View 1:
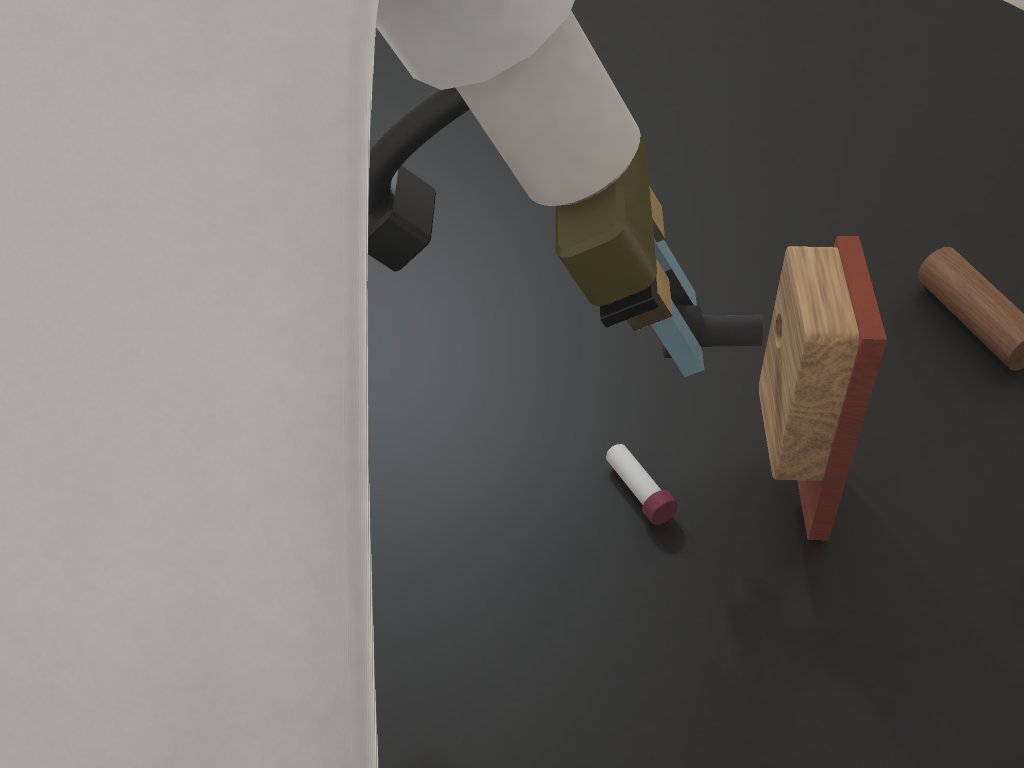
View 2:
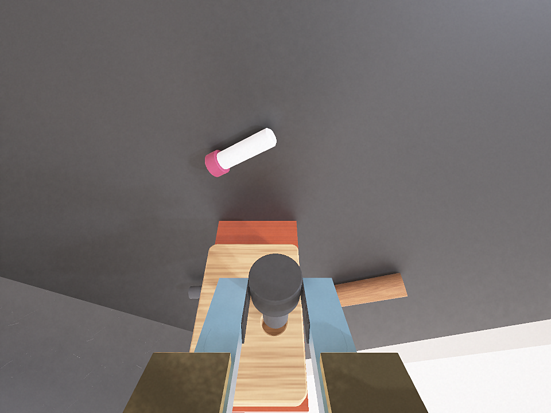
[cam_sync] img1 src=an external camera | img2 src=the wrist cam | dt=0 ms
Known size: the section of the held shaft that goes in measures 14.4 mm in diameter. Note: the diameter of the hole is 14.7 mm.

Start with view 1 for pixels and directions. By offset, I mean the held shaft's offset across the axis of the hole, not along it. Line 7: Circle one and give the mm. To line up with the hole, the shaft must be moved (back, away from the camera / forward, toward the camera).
Forward, toward the camera, 1.3 mm

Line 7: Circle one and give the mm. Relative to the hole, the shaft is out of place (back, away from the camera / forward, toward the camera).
Back, away from the camera, 1.3 mm

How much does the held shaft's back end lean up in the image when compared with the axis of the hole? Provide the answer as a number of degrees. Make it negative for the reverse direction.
-2.2

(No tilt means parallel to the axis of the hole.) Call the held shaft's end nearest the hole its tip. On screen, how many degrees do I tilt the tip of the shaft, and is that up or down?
2.2°, down

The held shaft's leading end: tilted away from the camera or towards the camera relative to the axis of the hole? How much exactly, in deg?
2.0° towards

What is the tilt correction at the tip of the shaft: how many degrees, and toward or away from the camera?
2.0° away from the camera
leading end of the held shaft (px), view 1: (760, 330)
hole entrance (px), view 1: (778, 330)
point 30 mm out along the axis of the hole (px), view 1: (713, 329)
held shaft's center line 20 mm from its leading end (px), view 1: (717, 331)
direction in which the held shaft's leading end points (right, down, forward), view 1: [1.00, -0.02, -0.05]
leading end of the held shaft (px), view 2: (275, 315)
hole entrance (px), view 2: (273, 321)
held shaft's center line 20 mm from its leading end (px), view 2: (275, 299)
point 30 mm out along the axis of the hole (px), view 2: (273, 301)
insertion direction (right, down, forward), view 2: [0.00, 0.66, 0.76]
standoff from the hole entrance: 8.0 mm
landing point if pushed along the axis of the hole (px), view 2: (275, 320)
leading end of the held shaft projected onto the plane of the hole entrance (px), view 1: (778, 330)

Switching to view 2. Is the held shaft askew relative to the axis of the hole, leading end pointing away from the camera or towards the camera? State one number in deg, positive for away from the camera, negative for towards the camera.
-3.0

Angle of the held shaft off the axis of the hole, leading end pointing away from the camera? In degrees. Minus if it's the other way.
-3.0
